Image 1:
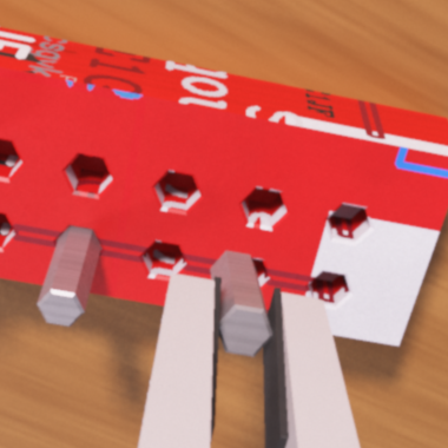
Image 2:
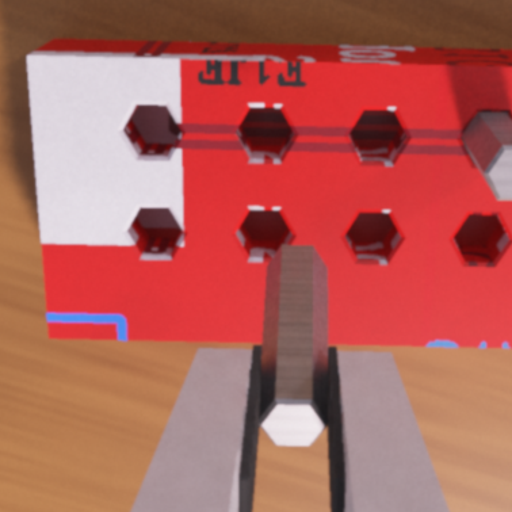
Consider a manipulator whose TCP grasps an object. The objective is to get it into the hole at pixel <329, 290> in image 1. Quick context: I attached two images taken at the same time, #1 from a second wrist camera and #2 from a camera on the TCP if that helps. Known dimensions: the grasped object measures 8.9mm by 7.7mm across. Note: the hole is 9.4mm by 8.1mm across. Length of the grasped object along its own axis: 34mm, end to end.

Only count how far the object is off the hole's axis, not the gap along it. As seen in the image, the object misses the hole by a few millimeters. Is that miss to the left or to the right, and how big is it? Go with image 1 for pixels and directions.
To the left, 19 mm

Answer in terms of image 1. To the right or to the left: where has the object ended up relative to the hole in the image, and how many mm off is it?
To the left, 19 mm

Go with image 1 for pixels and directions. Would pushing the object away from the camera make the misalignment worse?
No

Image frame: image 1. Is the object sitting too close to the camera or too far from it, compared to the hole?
Too close

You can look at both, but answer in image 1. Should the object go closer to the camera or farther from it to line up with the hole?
Farther

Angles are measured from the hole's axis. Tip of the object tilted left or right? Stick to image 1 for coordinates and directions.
Left

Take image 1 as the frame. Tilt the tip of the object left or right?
Right

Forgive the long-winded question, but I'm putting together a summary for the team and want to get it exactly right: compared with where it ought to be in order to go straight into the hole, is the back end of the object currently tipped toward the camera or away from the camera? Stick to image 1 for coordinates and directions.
Toward

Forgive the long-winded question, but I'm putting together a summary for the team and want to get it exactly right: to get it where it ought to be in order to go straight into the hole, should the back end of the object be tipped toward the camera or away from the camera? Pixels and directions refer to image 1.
Away

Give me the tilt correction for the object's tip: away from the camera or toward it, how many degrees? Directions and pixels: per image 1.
Toward the camera, 16°
